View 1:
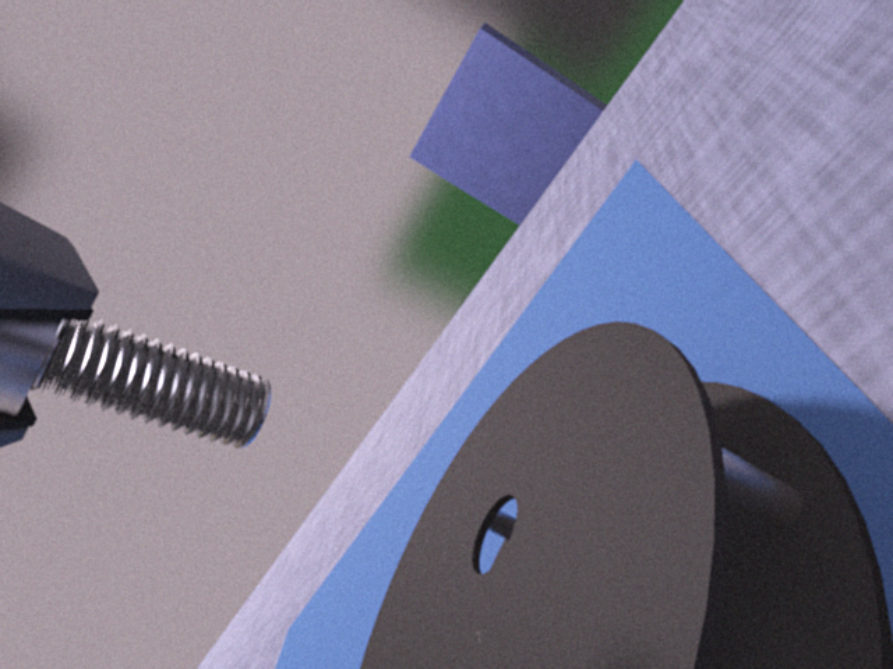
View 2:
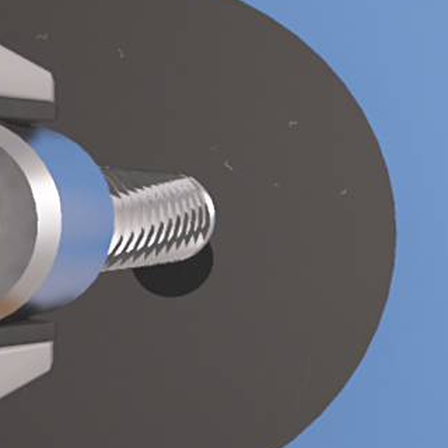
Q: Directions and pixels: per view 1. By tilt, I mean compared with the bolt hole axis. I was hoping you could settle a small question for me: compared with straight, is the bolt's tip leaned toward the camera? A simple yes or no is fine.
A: No
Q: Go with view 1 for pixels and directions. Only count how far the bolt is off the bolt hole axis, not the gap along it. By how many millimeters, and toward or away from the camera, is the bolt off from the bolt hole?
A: 5.6 mm away from the camera.
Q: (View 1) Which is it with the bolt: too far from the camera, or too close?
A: Too far from the camera, 5.6 mm.
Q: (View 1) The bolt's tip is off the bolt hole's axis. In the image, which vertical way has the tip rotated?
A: Up
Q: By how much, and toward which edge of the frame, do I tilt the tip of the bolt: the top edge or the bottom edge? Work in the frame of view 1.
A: 9° toward the bottom edge
